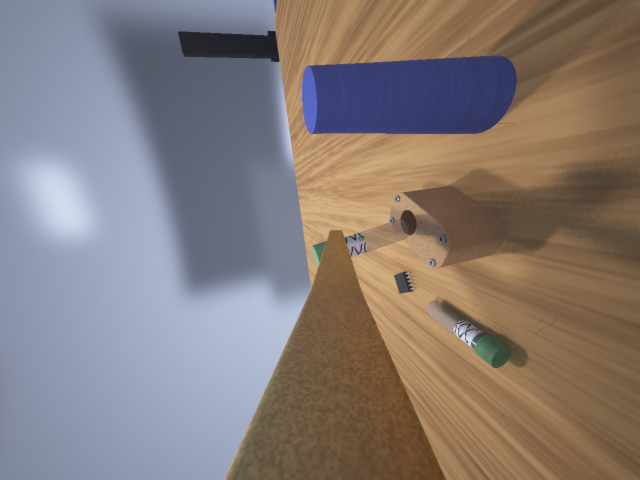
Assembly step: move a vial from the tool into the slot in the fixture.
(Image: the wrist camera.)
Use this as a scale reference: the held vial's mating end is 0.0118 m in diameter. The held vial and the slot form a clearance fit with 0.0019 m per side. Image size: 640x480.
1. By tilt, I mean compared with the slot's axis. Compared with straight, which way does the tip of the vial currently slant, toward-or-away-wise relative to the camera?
Toward the camera
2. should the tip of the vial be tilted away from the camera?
yes
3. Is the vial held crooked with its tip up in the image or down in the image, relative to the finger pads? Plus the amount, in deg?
Up, 8 deg
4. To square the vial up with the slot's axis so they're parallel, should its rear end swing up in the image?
Yes
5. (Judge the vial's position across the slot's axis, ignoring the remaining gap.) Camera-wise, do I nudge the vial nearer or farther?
farther
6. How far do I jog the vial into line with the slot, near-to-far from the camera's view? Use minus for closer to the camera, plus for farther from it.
+4.2 mm
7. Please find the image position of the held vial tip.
(403, 228)
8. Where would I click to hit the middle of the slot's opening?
(408, 222)
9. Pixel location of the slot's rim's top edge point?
(405, 209)
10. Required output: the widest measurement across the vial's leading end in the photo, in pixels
18 px
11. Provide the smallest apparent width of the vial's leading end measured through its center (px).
10 px
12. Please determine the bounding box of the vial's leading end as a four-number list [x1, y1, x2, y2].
[397, 220, 408, 237]
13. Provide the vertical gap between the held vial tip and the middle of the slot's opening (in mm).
6.9 mm
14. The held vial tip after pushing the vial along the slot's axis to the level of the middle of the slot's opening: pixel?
(413, 226)
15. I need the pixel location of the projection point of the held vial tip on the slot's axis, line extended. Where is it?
(398, 224)
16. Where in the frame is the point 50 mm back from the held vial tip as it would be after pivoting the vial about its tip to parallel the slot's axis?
(320, 243)
